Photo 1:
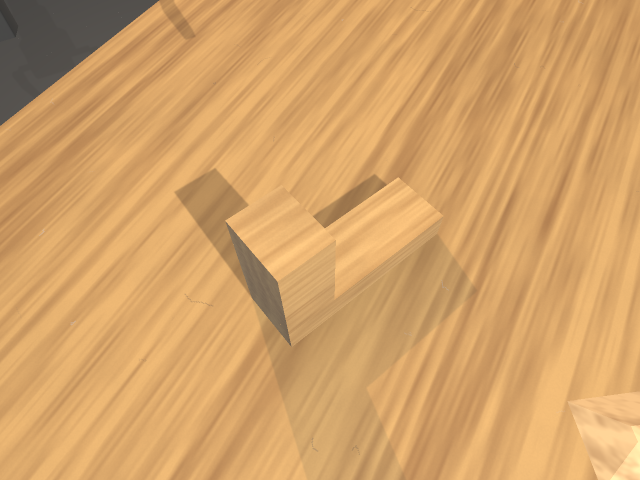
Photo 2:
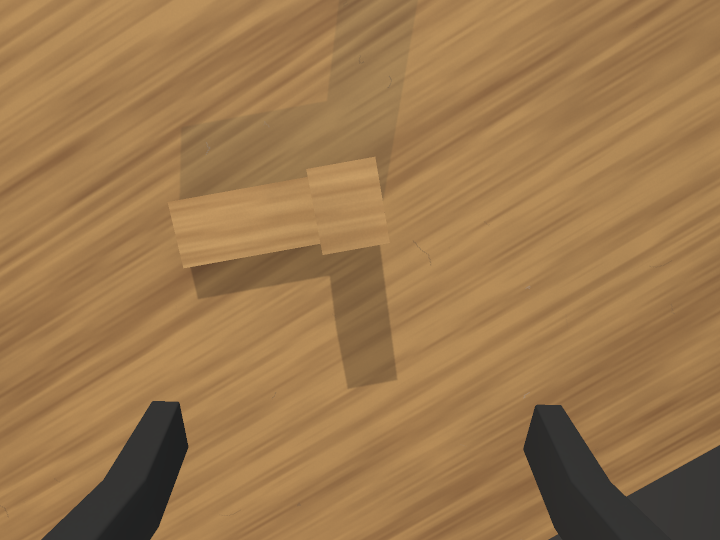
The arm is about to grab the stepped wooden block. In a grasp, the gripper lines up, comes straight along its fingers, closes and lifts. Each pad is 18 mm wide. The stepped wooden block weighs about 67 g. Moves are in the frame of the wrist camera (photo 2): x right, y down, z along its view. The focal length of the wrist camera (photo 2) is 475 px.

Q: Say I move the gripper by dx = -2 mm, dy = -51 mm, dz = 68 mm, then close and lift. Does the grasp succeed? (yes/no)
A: yes

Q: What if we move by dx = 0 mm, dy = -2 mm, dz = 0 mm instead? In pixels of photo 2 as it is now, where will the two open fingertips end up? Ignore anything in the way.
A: (184, 417) and (528, 420)

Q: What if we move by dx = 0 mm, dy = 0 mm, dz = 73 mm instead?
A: (246, 369) and (468, 372)

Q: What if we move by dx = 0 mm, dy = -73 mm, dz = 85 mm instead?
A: (253, 202) and (462, 207)

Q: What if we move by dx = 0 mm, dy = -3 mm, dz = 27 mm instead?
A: (214, 390) and (499, 393)

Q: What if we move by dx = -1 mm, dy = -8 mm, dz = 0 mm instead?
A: (178, 397) and (524, 400)

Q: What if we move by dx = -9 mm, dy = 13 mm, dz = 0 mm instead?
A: (150, 474) and (495, 475)

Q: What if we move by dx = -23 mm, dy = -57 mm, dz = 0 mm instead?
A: (99, 217) and (446, 224)
